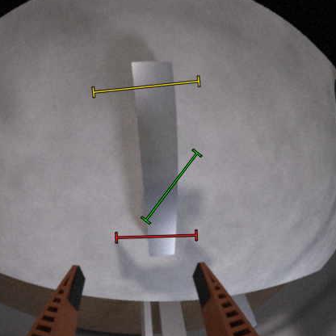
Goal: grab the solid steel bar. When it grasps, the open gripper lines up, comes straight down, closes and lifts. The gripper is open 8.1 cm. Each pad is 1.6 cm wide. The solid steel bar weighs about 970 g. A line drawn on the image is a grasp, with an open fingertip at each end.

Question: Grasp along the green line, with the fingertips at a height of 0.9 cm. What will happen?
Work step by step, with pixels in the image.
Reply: Open fingertips: (145, 220) and (197, 153)
Way in: a finger hits the solid steel bar at (153, 235).
Answer: A finger hits the solid steel bar on the way in.
